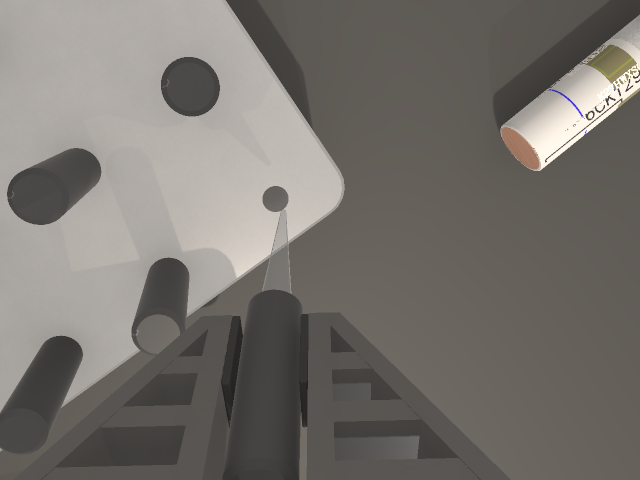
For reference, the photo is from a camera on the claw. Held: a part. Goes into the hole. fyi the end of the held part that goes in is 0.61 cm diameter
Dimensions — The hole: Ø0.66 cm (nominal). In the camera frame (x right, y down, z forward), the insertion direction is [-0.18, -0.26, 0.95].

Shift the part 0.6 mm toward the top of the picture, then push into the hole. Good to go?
No. Tilt the part's rear end 10° to the right and 19° toward the top of the picture, pivoting on its tip. Then make that move, and push it straight in.
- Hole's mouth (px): x=275, y=199
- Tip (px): x=283, y=211
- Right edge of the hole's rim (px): x=288, y=198
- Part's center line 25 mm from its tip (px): x=277, y=278
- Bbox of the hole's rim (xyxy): [262, 185, 288, 212]
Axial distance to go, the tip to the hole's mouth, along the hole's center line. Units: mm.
Unclear from nearly end-on: probably 2 to 17 mm. A look from the side would help.
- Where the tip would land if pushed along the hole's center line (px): x=277, y=201
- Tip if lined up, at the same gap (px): x=281, y=209
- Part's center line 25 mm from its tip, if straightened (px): x=300, y=238
